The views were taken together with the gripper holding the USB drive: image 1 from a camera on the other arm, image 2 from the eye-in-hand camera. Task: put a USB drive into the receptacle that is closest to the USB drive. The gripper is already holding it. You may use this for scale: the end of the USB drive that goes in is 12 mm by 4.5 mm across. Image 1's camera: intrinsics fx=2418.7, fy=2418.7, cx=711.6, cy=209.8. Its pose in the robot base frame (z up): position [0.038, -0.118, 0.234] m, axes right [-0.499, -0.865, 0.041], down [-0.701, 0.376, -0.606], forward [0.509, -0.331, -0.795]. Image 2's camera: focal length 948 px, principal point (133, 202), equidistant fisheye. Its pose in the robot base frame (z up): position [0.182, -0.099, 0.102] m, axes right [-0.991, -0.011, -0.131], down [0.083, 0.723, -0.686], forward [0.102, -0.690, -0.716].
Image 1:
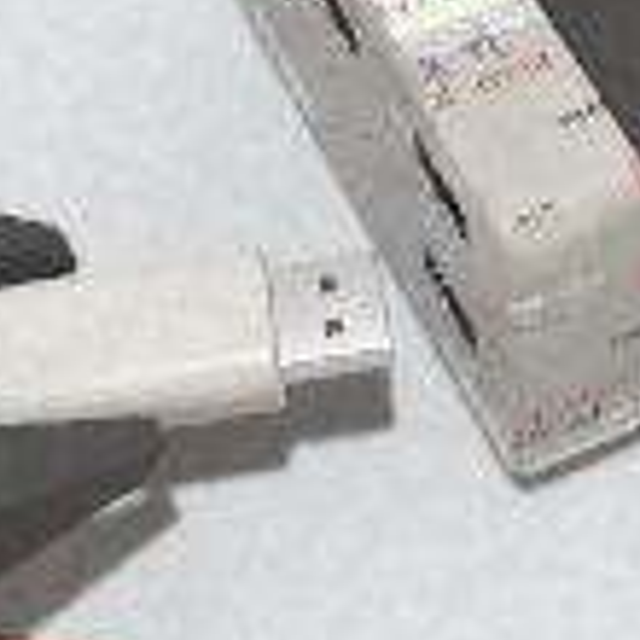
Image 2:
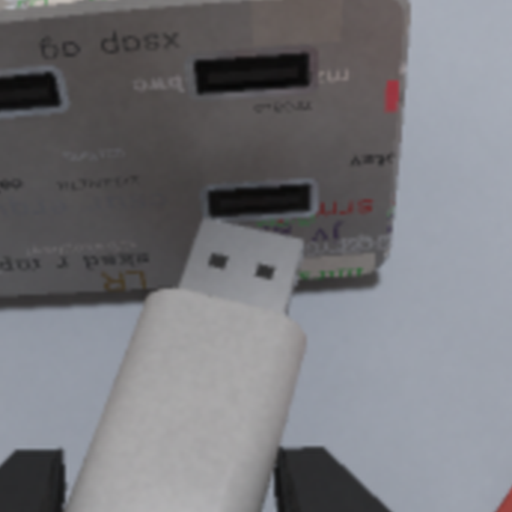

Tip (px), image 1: (385, 307)
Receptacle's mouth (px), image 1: (448, 296)
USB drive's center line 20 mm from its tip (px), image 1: (198, 338)
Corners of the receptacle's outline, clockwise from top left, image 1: (423, 241), (472, 325), (474, 352), (426, 268)
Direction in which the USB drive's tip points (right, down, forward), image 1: [0.98, -0.16, 0.14]
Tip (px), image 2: (252, 239)
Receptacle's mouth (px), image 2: (259, 200)
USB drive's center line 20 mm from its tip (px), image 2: (205, 387)
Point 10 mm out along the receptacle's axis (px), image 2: (264, 265)
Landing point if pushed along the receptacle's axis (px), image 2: (249, 196)
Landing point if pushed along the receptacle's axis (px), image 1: (443, 283)
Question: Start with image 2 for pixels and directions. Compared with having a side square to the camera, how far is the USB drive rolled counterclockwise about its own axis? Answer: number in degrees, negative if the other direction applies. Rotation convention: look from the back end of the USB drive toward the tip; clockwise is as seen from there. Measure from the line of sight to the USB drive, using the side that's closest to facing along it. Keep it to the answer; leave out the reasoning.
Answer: 7.4
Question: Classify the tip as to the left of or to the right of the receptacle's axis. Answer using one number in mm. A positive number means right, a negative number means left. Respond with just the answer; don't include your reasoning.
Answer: -1
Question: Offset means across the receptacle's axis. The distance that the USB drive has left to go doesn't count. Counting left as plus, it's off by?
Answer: 1 mm
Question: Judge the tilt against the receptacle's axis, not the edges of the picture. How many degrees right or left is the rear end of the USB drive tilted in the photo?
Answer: 16.5° left.
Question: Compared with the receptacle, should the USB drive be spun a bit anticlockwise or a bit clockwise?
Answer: anticlockwise
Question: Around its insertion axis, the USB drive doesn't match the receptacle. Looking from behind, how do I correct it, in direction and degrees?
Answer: Counter-clockwise by 5.7°
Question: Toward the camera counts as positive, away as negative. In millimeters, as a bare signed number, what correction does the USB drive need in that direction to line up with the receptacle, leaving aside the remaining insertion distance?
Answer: -1
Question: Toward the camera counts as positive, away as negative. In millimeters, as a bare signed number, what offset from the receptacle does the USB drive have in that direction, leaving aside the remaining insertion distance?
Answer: 1
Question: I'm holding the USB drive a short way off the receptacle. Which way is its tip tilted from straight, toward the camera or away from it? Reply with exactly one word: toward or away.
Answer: toward
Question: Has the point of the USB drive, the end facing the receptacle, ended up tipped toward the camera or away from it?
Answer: Toward the camera
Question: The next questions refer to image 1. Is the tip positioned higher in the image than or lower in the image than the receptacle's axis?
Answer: Higher
